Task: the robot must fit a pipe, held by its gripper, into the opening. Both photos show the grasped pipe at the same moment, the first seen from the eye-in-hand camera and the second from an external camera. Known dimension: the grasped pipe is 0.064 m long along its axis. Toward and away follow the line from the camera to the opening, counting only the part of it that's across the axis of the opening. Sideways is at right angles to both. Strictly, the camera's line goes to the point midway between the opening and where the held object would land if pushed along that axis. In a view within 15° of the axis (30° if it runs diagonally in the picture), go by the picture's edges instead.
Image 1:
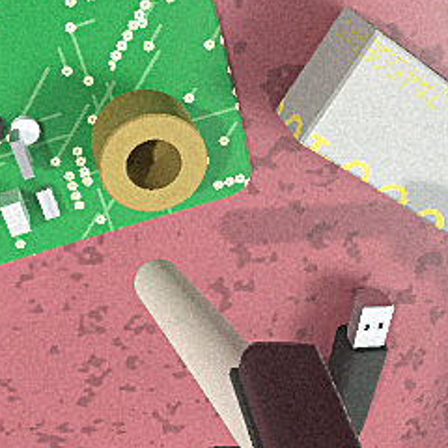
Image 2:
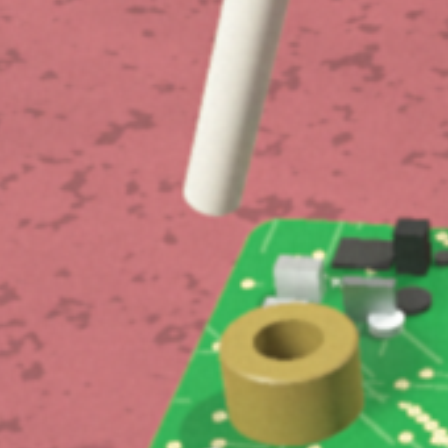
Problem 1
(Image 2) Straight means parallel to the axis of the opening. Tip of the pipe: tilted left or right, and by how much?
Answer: Left by 15.1°
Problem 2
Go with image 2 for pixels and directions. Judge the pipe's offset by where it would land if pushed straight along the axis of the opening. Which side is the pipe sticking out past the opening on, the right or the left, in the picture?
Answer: left
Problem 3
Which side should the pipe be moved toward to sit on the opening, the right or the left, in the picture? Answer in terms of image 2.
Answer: right
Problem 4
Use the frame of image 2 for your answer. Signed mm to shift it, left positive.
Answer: -8 mm
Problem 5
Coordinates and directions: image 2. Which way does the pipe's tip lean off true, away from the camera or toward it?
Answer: Away
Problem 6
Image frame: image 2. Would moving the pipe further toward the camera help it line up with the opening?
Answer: Yes
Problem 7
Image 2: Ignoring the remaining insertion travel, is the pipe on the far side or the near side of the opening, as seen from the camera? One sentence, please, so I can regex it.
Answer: It is on the far side.
